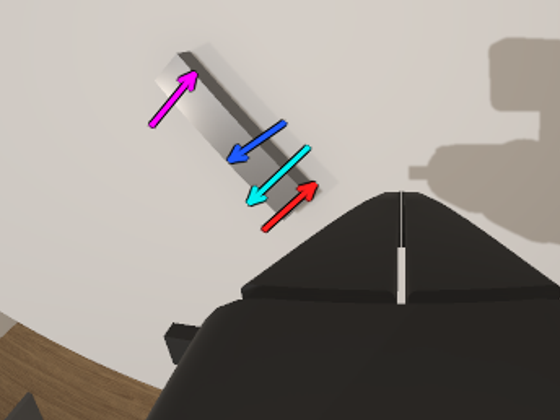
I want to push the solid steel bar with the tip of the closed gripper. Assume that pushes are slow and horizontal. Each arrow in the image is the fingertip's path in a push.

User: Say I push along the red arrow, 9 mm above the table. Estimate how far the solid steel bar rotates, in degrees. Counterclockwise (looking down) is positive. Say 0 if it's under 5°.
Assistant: 22
